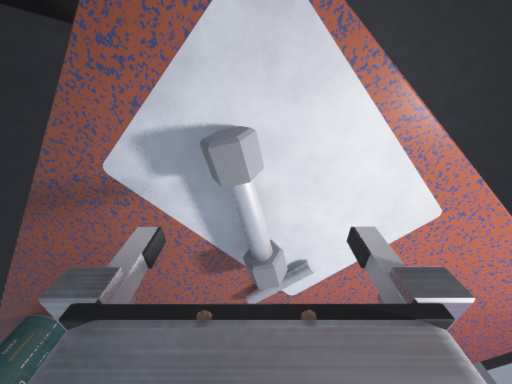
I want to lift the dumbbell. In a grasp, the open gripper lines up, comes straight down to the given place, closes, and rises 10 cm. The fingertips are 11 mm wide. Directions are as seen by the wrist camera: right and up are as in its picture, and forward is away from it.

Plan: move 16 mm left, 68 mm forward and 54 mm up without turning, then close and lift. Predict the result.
It swings in the fingers, since they grip too far from its center of mass.

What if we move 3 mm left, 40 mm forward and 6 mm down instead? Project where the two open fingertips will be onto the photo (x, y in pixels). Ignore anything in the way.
(184, 230) and (321, 230)

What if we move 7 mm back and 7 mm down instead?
(158, 250) and (354, 250)

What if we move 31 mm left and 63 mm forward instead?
(162, 219) and (281, 218)

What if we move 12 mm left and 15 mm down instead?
(143, 259) and (327, 259)
